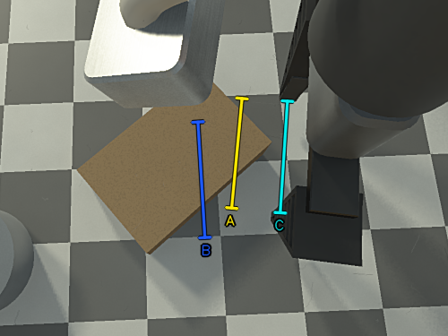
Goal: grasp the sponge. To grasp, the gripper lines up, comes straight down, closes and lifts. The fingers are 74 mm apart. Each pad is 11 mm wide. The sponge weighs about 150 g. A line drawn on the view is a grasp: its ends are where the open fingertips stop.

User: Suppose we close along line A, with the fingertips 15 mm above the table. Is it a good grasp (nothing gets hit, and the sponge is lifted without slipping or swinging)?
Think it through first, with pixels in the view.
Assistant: Open fingertips: [231, 208] and [242, 98]
Way in: clear.
The fingers overlap it by 14 mm from their tips.
They meet a corner or a slope.
That's too steep for friction to hold.
Answer: No.
